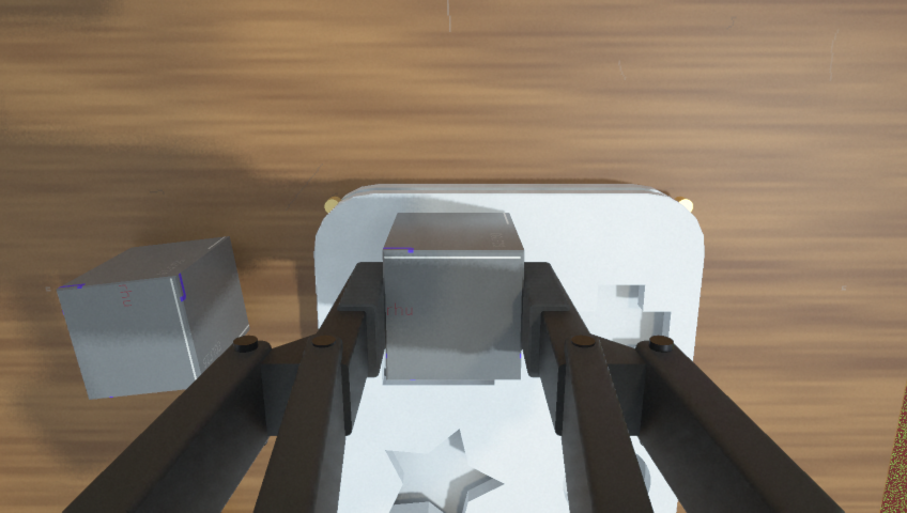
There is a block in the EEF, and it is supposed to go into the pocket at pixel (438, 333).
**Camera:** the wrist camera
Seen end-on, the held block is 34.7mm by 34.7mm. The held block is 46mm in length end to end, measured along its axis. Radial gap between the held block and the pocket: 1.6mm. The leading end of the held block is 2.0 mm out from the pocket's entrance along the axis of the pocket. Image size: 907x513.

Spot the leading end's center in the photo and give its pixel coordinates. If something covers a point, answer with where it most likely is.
(453, 266)
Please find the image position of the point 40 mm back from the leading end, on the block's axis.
(453, 309)
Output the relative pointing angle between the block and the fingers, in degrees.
2°
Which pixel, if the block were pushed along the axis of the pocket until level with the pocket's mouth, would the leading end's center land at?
(453, 264)
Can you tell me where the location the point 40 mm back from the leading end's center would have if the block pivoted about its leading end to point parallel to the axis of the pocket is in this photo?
(453, 310)
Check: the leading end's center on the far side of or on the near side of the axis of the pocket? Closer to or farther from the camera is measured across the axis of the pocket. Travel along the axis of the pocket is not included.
near side
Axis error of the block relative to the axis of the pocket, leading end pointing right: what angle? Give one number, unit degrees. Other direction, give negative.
0
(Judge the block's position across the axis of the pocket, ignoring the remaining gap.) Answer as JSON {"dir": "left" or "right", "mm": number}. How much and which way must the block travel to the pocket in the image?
{"dir": "left", "mm": 4.2}
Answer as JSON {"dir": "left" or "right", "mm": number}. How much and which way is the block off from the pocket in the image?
{"dir": "right", "mm": 4.2}
